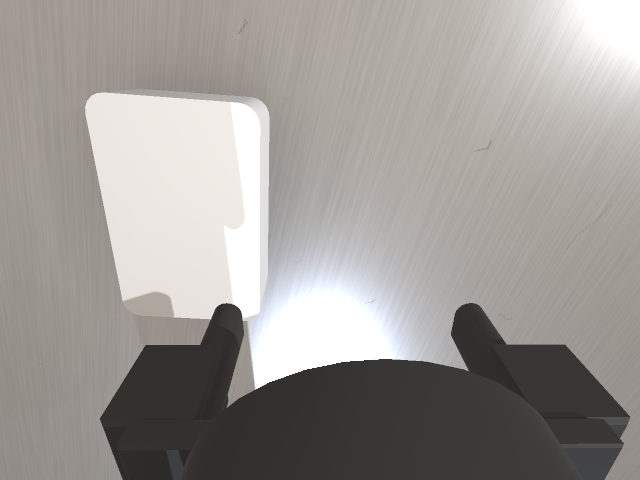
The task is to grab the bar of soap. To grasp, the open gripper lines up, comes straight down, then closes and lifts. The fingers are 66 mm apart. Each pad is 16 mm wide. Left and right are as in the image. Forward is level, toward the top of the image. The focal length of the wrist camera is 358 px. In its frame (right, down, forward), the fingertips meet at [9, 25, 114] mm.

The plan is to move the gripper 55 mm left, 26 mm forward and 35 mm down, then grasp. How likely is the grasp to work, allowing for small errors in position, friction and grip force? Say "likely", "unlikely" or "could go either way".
likely

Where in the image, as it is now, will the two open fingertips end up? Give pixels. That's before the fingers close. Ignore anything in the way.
[106, 204] and [284, 205]

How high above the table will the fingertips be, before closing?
11 mm
